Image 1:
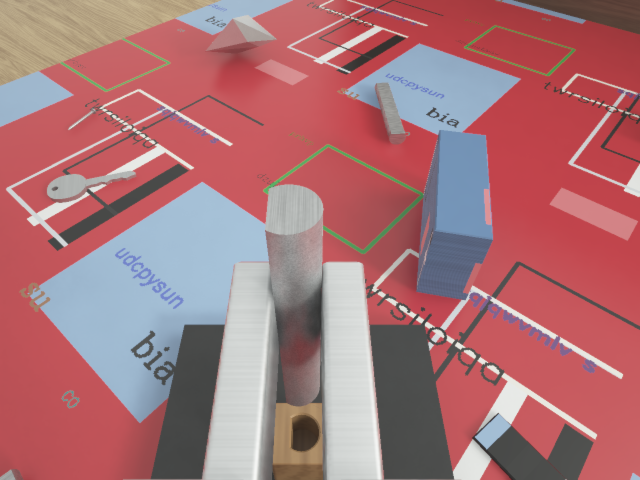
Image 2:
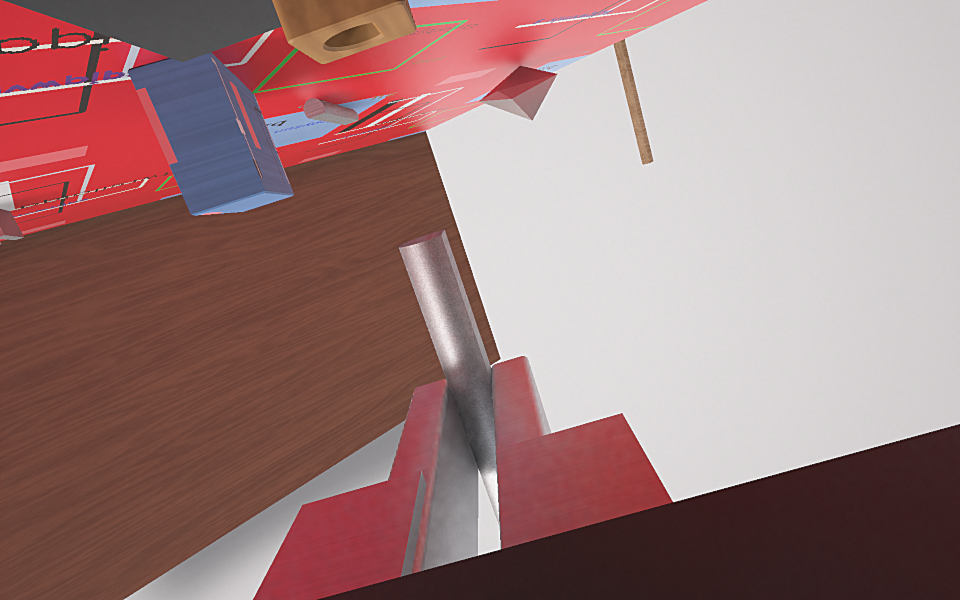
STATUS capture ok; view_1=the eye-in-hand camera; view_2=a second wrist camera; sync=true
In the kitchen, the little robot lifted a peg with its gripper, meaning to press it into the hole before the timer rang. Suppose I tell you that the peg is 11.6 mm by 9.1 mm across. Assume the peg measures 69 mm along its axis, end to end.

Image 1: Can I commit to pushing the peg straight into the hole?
Yes. It's lined up and straight, so guide it straight in.
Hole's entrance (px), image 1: [301, 432]
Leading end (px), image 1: [298, 385]
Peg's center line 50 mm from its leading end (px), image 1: [291, 277]
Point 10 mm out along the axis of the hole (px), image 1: [300, 421]
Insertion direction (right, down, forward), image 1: [0.00, 0.66, 0.75]
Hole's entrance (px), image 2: [358, 37]
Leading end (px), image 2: [426, 237]
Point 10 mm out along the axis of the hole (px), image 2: [377, 93]
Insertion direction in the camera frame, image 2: [-0.30, -0.92, -0.23]
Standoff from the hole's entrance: 38 mm
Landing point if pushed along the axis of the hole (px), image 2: [358, 37]
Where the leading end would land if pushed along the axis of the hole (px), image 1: [301, 431]
